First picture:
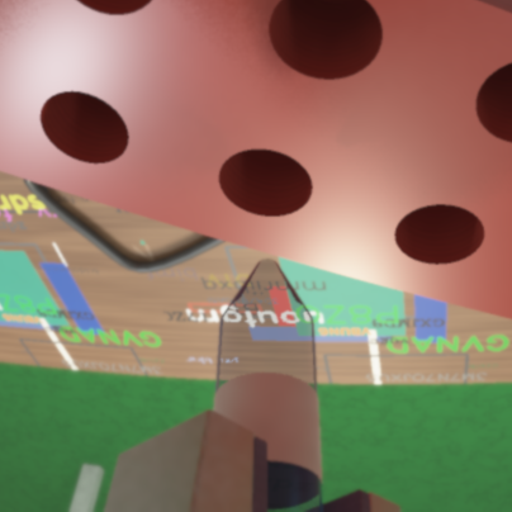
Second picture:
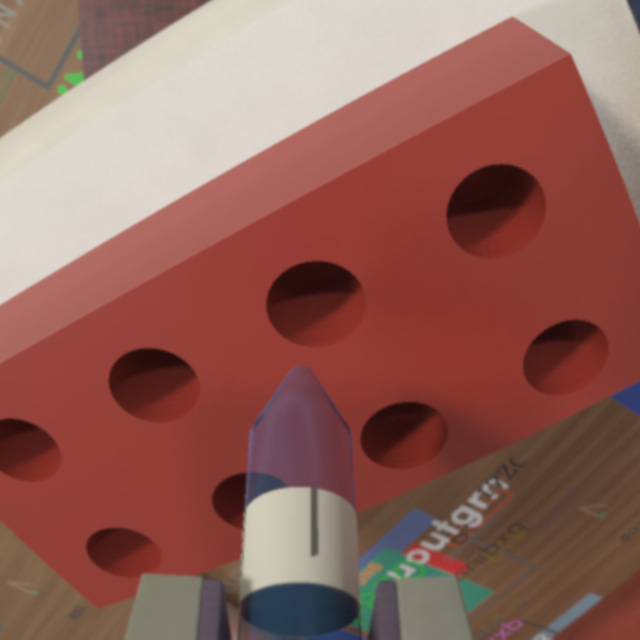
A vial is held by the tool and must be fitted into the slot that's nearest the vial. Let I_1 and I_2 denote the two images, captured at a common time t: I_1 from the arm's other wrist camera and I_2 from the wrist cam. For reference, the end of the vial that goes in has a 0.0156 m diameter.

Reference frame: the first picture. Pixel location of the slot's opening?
(265, 184)

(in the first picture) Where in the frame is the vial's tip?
(267, 266)

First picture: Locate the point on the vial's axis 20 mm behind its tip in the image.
(266, 355)

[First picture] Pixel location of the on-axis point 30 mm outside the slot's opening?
(239, 308)

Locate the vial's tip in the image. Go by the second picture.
(301, 373)

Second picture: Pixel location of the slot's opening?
(316, 305)

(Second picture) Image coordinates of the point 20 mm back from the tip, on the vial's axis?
(300, 469)

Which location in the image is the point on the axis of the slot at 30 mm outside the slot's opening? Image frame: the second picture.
(321, 404)

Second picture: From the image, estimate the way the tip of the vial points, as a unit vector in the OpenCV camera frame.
[-0.01, -0.59, 0.81]

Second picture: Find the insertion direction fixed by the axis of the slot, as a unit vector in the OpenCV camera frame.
[-0.03, -0.44, 0.90]

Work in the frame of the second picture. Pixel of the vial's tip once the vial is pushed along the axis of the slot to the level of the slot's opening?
(300, 313)

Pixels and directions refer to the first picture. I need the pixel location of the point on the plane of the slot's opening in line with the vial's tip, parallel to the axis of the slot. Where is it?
(281, 189)

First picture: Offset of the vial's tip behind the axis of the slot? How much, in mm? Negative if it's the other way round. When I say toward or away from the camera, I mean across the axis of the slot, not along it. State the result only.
0.6

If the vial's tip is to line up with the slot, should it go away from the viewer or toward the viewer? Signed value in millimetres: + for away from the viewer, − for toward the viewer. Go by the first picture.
-0.6

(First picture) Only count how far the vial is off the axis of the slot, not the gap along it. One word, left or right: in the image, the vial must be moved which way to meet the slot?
left

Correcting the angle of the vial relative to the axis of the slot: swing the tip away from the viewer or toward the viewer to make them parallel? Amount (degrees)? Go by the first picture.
7° toward

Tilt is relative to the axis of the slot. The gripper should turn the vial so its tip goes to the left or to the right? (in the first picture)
So the tip goes to the right.

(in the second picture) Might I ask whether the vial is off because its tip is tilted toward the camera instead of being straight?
Yes

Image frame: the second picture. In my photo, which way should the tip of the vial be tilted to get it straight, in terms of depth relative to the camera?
Away from the camera

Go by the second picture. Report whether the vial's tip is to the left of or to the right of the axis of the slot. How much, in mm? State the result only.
3.1 mm left

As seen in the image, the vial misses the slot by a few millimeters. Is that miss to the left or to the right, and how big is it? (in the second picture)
To the left, 3.1 mm
